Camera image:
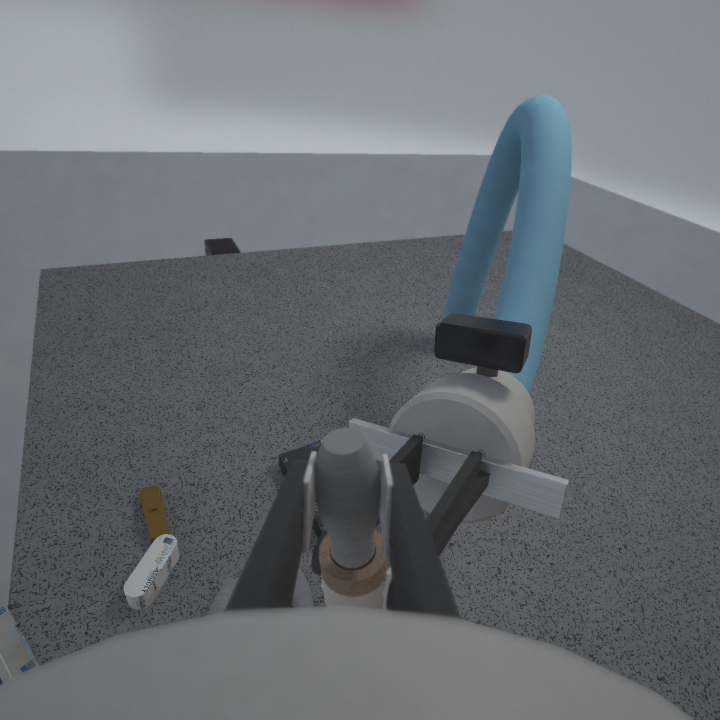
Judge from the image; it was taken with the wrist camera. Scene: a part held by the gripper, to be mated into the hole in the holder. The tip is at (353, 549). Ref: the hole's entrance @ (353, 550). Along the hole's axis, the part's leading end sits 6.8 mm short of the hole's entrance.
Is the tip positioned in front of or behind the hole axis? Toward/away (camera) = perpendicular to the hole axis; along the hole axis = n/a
in front

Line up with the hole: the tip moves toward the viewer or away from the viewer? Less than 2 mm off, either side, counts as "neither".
away

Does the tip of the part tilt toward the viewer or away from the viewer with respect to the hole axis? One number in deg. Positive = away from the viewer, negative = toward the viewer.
0

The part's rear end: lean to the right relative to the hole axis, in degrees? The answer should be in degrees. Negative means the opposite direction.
0

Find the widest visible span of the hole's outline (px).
43 px

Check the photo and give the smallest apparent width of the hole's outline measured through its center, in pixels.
36 px

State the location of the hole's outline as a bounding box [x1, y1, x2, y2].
[331, 532, 374, 568]

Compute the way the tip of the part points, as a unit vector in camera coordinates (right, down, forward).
[0.05, 0.87, 0.48]

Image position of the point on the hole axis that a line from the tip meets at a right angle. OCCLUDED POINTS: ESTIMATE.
(351, 536)

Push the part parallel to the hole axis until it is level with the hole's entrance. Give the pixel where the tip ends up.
(354, 563)

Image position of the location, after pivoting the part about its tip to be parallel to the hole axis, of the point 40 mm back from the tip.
(345, 456)

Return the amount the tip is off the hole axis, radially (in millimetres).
5 mm
